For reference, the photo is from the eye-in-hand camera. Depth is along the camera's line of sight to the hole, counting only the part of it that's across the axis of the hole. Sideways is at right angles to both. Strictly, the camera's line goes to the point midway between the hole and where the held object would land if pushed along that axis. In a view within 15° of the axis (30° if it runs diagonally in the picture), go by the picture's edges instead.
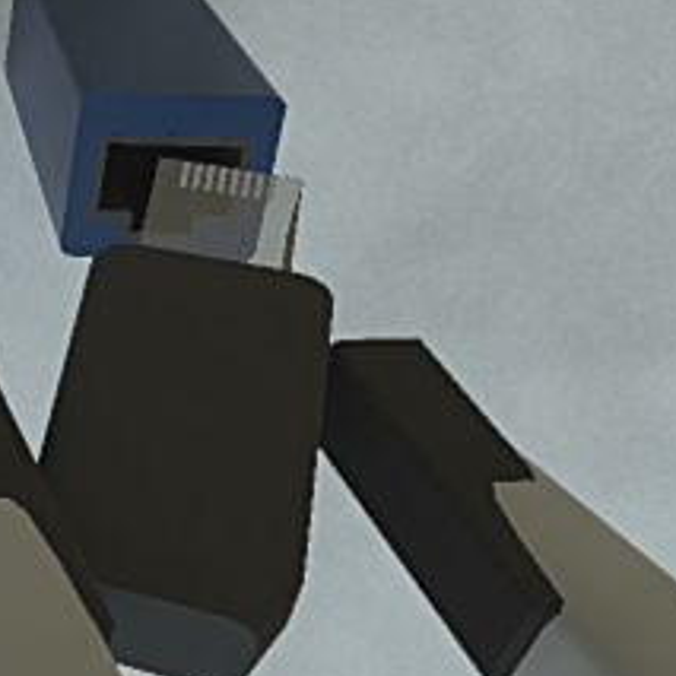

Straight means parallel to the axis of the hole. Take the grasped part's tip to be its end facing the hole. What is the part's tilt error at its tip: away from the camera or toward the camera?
The tip is off by 6.0° toward the camera.
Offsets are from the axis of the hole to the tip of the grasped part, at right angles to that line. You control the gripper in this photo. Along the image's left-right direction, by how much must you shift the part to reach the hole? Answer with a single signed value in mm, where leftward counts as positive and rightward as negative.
+3.5 mm
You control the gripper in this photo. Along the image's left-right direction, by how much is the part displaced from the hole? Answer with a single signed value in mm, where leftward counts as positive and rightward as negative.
-3.5 mm
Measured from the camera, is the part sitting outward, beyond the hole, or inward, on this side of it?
Inward
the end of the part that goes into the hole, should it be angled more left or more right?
left
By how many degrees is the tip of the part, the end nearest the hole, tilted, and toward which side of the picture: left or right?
21.5° to the right
